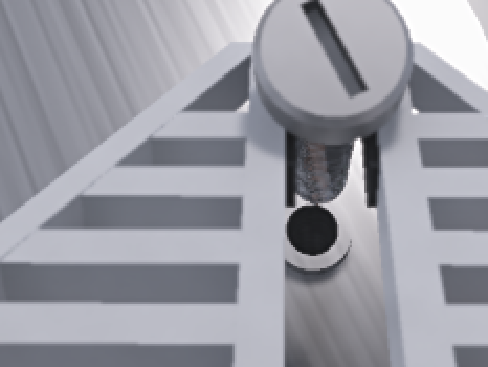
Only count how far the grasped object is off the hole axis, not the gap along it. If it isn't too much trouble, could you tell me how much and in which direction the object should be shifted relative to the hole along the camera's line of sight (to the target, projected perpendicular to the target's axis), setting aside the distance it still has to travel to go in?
1.1 mm away from the camera
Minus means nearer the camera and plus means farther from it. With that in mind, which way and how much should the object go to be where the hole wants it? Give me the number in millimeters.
+1.1 mm
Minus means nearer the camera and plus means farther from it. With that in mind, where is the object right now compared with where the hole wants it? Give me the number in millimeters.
-1.1 mm
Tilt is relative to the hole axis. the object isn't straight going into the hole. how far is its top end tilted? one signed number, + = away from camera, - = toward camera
-8°
